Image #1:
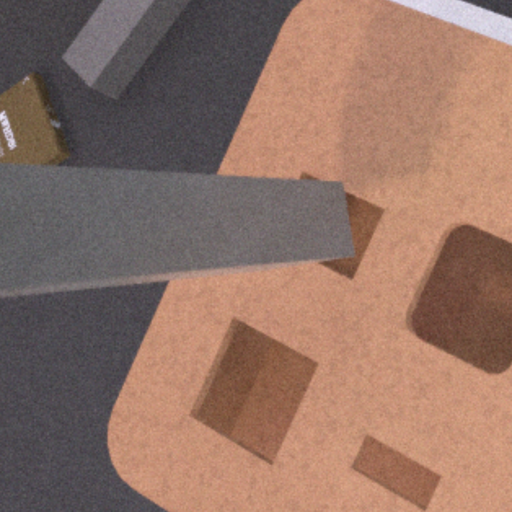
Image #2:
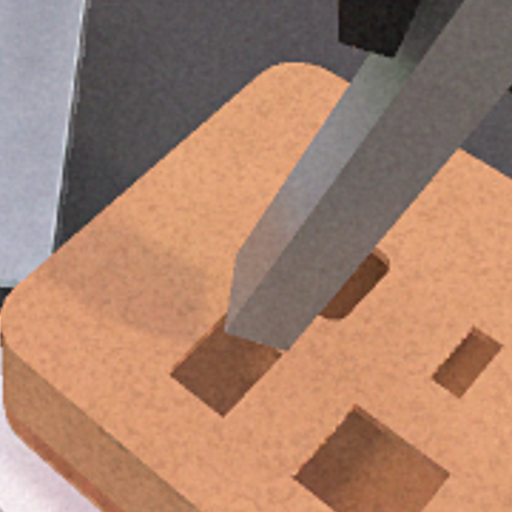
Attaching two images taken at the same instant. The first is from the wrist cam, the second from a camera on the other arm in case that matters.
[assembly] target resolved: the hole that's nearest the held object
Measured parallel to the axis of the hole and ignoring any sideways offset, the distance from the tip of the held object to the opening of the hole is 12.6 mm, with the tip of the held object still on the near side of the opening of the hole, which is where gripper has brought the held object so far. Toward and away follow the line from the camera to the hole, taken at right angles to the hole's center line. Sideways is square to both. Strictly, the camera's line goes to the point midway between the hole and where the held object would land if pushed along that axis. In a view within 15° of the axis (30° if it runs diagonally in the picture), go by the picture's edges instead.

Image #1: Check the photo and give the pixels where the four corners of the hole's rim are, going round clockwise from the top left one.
[302, 171], [384, 209], [352, 280], [271, 240]
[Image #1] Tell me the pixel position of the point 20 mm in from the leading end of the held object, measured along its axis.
[212, 229]
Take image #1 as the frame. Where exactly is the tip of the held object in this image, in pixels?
[306, 226]
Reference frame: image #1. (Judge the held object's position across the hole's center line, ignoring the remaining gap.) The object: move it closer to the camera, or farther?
Farther
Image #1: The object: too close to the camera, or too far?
Too close
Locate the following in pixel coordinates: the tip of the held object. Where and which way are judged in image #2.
[259, 304]
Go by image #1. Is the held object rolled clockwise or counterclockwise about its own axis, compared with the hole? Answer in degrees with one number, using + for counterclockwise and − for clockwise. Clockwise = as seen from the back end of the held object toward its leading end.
31
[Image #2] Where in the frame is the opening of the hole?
[224, 363]
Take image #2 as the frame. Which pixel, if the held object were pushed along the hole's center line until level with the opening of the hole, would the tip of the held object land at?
[249, 347]
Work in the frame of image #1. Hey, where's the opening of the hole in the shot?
[327, 225]
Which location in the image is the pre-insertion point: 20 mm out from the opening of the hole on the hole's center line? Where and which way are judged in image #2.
[239, 293]
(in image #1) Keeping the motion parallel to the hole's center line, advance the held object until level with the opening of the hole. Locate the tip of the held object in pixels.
[351, 244]
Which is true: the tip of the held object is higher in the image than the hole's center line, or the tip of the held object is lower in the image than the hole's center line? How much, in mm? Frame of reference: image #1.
1.3 mm lower
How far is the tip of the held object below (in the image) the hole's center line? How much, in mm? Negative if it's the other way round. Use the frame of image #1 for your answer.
1.3
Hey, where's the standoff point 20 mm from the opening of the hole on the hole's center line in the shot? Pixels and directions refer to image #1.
[249, 192]
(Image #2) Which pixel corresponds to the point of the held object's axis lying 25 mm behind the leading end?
[321, 221]
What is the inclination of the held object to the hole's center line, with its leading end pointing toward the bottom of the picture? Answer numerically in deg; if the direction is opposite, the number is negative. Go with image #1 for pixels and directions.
-12
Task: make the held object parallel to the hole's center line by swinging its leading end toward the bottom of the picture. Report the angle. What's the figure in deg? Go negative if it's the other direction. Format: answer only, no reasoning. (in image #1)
12
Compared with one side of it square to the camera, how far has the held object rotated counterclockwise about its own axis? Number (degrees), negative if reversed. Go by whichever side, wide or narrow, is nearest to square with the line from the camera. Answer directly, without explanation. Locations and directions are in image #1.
7
